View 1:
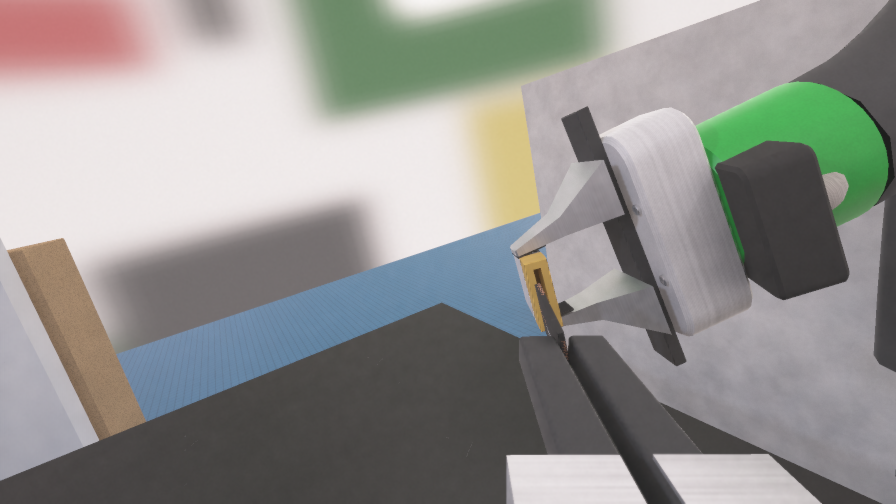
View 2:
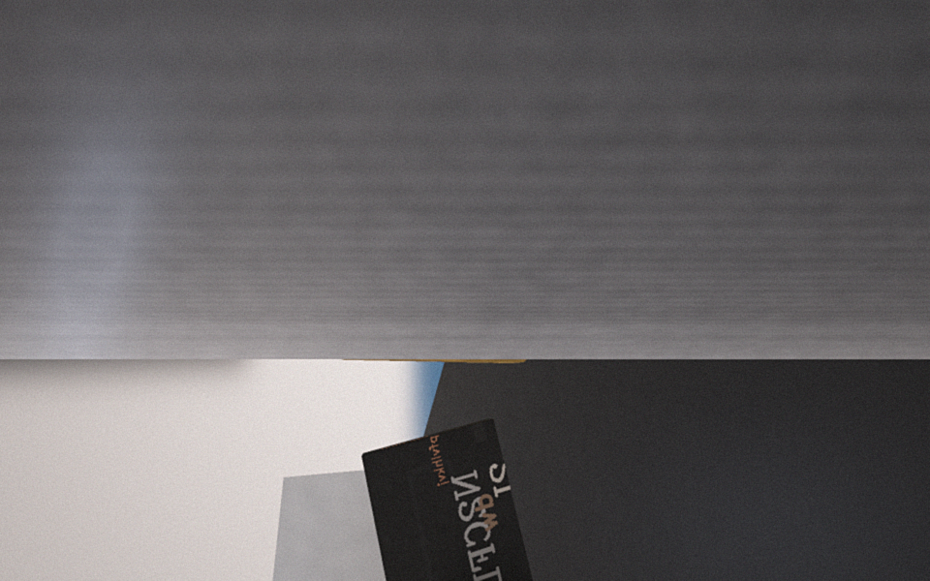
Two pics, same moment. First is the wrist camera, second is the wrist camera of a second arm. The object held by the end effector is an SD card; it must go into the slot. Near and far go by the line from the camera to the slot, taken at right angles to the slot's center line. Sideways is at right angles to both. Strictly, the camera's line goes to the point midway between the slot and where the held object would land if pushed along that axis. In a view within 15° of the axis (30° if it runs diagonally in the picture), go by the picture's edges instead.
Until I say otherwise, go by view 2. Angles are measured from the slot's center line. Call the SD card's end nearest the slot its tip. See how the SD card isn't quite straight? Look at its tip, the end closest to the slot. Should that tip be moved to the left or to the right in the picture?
Right

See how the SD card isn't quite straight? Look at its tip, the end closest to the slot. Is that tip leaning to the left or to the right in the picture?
Left

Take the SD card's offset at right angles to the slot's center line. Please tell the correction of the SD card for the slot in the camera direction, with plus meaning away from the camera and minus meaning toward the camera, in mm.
-3.2 mm
